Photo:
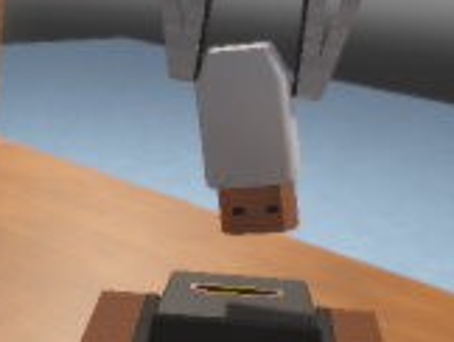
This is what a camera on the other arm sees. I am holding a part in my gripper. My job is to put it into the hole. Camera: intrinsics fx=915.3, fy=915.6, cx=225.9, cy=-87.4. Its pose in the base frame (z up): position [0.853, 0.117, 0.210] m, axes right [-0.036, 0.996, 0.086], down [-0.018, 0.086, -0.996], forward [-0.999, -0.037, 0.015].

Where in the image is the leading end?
(260, 230)

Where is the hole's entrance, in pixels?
(236, 290)

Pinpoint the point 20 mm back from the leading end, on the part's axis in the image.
(247, 119)

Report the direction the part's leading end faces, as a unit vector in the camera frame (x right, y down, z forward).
[0.12, 0.99, -0.05]

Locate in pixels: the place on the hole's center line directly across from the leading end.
(240, 228)

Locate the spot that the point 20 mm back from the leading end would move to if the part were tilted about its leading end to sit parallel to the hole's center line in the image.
(266, 117)

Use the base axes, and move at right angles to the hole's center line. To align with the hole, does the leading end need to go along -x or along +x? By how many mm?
Unclear from this view: probably between 7.0 mm -x and 4.0 mm +x. I'd look again from closer, or from another side.

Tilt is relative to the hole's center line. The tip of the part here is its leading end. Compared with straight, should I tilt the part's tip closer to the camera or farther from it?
Closer to the camera.

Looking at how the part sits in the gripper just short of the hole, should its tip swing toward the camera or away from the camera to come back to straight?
Its tip should swing 9° toward the camera.

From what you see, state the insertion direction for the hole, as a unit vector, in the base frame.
[0.18, 0.02, -0.98]

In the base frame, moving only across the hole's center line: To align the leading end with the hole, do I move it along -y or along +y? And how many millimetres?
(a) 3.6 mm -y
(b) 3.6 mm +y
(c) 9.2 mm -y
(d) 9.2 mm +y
a

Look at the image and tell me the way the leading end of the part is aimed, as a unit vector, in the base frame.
[0.03, 0.20, -0.98]

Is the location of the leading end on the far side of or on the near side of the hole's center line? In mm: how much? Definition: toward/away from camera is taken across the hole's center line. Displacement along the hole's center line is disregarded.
Hard to tell from this view: probably between 8.0 mm to the near side and 3.0 mm to the far side. A closer look or another angle would help.

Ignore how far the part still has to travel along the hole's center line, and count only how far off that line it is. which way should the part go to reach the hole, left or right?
left

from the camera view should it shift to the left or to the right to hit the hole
to the left

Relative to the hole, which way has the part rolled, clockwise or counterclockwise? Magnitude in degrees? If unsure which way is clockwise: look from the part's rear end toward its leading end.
10 degrees clockwise
